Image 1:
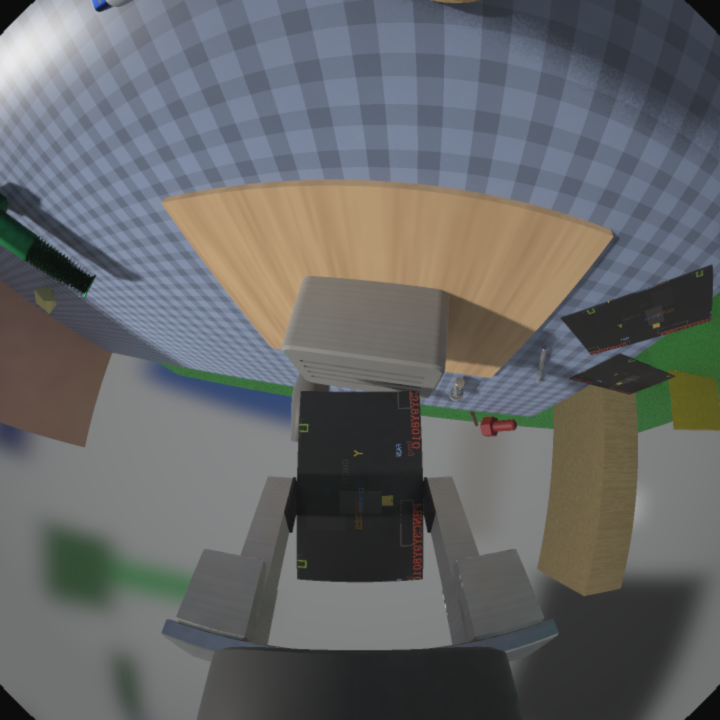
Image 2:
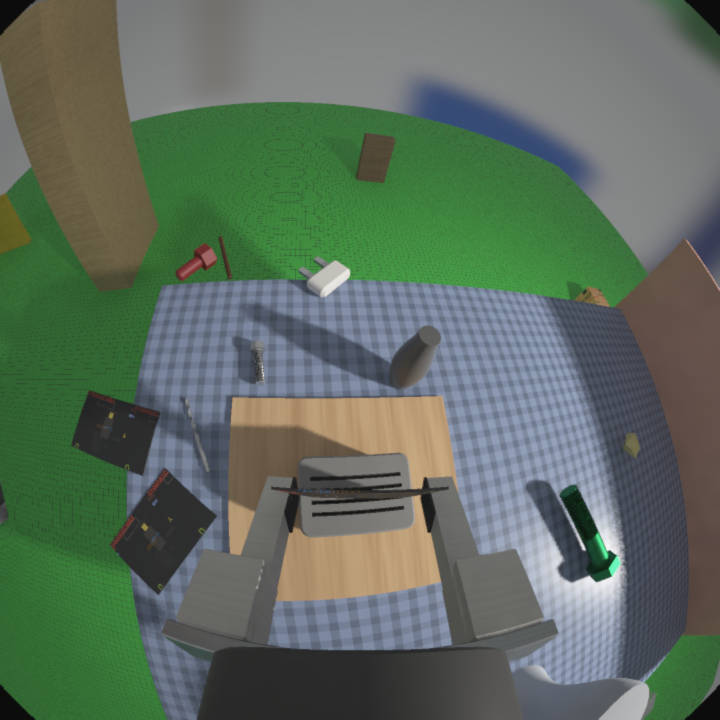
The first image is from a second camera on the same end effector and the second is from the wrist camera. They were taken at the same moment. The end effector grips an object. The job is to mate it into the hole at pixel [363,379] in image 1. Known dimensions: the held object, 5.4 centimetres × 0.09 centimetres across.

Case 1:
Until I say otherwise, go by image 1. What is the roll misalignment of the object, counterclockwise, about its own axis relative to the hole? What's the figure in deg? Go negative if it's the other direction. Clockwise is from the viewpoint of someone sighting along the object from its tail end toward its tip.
-5
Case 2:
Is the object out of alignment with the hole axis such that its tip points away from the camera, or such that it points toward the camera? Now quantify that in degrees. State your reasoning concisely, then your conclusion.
If it were straight, the object would be seen about 76° from end-on
It's seen about 75° from end-on
Its tail end leans 76 - 75 = 1° toward the camera, so its tip points away from the camera
Answer: Away, 1°
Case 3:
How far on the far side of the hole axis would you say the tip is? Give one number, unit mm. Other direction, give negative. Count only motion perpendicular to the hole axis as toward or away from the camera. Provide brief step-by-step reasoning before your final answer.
Tip at (360, 391), hole at (363, 379)
Gap along the axis ≈ 7.6 mm
Pushed straight in, it lands at (362, 375)
Its miss has a component of 3.7 px toward the camera
Scale that way ≈ 0.63 px/mm
Offset = 3.7 / 0.63 = 5.9 mm
Answer: -5.9
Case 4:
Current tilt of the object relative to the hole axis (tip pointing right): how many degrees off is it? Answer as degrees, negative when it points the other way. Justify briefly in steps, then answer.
Tip at (360, 391)
50 mm back along its center line: (360, 504)
If it were straight, that would be at (339, 502)
The difference has a component of 20.5 px right
At about 2.37 px/mm, that's 20.5 / 2.37 = 8.6 mm
Its tail end leans asin(8.6 / 50) = 10° that way, so its tip points left
Answer: -10
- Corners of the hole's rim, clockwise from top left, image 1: (307, 370), (421, 386), (420, 388), (308, 372)
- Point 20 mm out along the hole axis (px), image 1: (355, 420)
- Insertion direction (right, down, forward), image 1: [0.17, -0.92, 0.35]
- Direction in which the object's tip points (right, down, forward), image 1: [0.00, -0.93, 0.37]
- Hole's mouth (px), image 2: (357, 488)
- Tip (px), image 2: (360, 497)
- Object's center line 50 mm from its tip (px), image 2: (360, 495)
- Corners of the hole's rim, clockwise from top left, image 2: (310, 488), (401, 482), (402, 486), (310, 492)
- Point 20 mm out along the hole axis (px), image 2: (363, 486)
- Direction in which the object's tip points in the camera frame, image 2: [0.00, 0.46, 0.89]
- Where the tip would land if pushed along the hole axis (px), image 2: (357, 498)
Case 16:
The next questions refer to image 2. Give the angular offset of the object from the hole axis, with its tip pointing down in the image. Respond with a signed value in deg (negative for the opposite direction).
-1
